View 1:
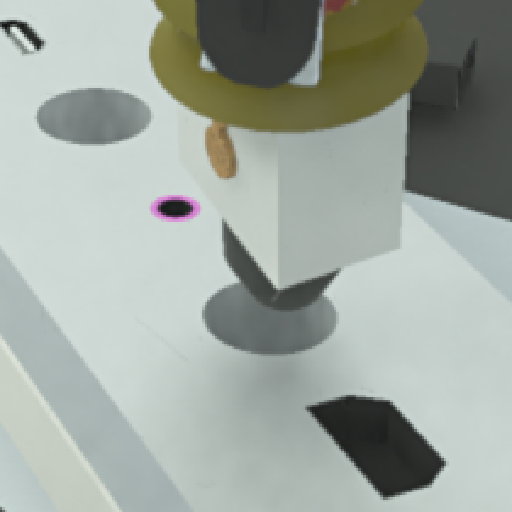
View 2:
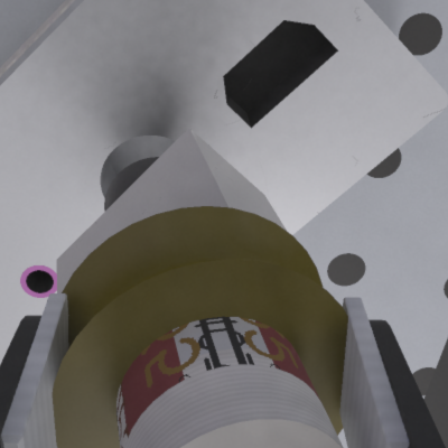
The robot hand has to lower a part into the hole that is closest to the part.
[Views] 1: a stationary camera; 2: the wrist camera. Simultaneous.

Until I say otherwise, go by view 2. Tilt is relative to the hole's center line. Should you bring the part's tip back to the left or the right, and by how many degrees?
The right, 9°
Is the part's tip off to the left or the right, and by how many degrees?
The left, 9°
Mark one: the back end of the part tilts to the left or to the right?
right
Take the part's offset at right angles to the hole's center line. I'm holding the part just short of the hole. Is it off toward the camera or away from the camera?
It's off toward the camera.
